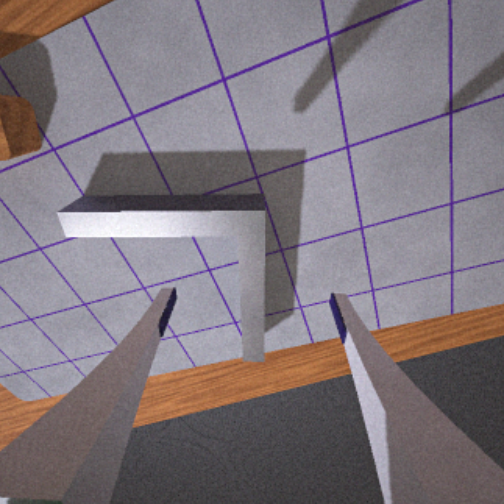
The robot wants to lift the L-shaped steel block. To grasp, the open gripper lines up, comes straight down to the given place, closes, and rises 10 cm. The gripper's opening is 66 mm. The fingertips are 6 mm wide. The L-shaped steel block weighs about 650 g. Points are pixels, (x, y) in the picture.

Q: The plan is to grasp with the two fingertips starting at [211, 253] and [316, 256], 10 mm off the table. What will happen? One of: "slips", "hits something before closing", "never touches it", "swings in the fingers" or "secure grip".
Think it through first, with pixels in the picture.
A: Way in: clear.
The fingers overlap it by 15 mm from their tips.
Width at the pads: 15 mm
Once gripped, the pads press on it head-on.
Weight: about 650 g
Center of mass: [211, 255], 25 mm horizontally from the middle of where it's gripped
The pads can hold that.
Answer: secure grip
